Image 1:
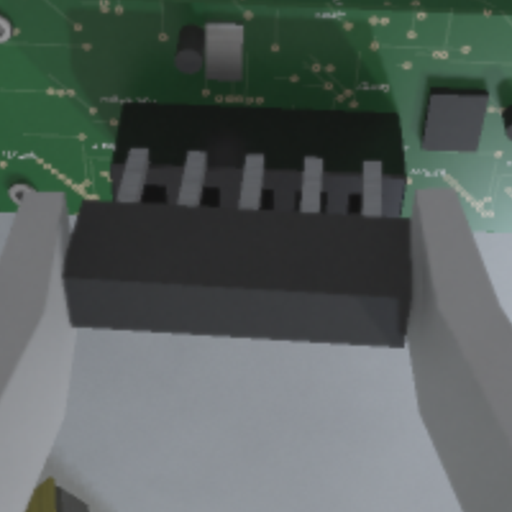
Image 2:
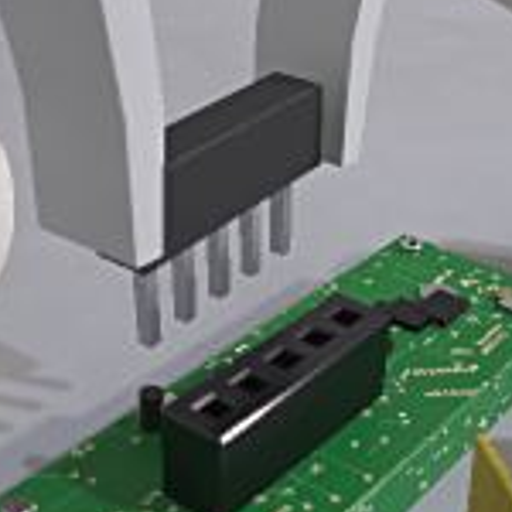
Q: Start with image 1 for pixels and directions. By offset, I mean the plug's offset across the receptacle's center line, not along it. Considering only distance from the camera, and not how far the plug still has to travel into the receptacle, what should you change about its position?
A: Move it farther from the camera
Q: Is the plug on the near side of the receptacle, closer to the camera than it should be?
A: Yes
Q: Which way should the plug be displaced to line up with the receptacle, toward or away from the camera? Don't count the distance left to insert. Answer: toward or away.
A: away
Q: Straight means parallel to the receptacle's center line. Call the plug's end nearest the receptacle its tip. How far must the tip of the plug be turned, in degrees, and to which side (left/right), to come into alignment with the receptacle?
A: 3 degrees, left
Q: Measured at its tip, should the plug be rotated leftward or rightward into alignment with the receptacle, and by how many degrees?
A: Leftward, 3°
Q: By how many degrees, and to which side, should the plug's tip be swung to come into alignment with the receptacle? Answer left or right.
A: 3 degrees, left
